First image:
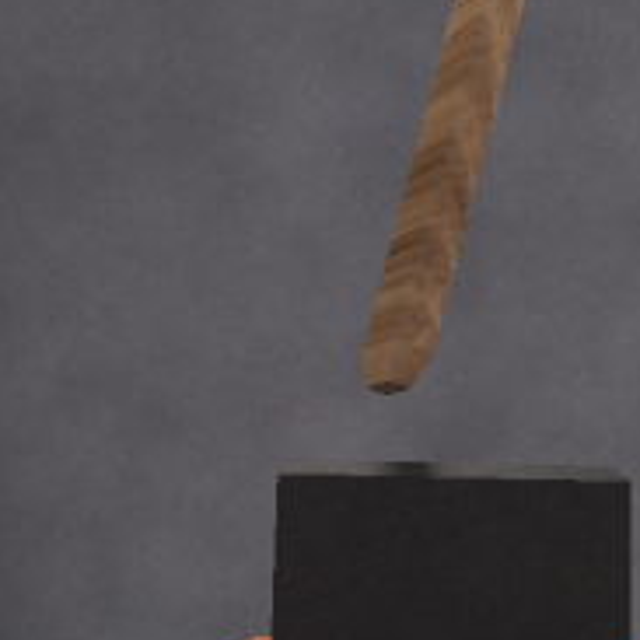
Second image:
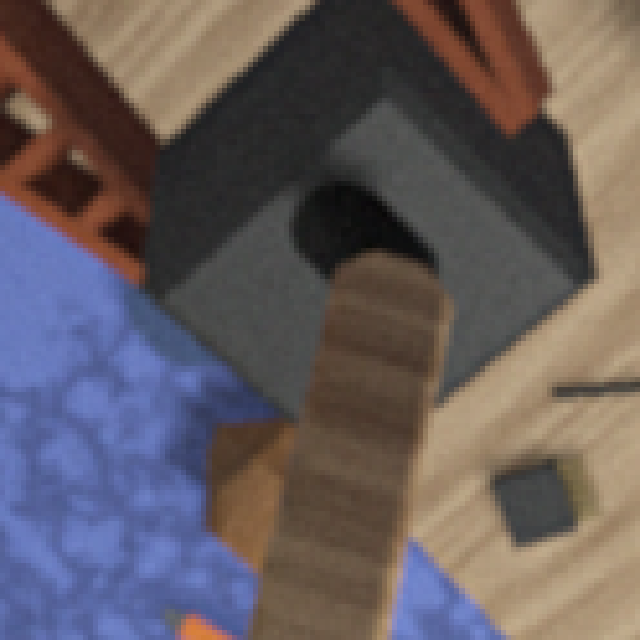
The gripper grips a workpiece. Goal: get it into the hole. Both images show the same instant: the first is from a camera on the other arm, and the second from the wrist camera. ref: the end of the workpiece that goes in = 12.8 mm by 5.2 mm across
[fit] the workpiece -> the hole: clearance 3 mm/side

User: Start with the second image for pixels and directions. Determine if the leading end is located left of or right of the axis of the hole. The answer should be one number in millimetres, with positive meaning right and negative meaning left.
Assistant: 3.5

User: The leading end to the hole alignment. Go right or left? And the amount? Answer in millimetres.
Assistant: left, 3.5 mm

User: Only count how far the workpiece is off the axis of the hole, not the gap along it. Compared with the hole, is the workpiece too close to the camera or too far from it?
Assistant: Too close

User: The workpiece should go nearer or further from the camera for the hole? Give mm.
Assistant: Further, 3.3 mm.

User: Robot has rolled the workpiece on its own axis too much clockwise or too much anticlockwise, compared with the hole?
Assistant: anticlockwise

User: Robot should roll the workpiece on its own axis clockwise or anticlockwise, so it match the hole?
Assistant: clockwise

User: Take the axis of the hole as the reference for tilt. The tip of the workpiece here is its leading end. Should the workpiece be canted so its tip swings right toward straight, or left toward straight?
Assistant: Left

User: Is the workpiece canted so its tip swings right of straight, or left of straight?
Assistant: Right

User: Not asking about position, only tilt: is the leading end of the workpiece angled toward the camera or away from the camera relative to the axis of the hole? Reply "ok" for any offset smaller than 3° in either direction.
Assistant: toward

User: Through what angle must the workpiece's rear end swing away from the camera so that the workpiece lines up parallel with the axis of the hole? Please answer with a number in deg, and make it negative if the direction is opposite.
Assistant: -8
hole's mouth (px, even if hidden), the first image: (425, 482)
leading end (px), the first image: (387, 388)
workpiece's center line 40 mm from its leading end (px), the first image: (469, 75)
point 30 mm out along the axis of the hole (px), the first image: (432, 235)
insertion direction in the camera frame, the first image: [-0.02, 0.99, -0.14]
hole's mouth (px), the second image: (364, 250)
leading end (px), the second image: (398, 270)
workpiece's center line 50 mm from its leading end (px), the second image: (325, 604)
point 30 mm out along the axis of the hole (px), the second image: (370, 393)
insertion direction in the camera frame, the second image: [0.03, -0.64, 0.77]
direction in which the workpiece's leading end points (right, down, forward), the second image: [0.18, -0.74, 0.64]
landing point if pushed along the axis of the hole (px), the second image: (395, 221)
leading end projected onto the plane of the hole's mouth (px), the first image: (384, 481)
